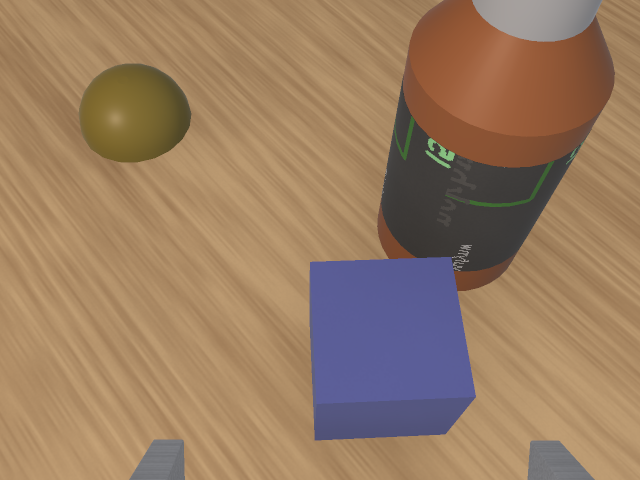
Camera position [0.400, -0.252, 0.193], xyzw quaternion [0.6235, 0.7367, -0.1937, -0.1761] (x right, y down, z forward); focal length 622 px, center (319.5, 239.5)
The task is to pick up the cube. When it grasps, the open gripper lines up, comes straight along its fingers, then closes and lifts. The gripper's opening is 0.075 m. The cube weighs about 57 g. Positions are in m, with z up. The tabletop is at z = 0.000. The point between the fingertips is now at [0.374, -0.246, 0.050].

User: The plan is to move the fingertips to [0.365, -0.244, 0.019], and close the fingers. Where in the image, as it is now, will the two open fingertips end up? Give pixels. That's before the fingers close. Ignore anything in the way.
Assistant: [221, 459] and [499, 460]

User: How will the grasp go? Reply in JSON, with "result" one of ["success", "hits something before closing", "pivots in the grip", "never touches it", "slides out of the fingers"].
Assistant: {"result": "never touches it"}
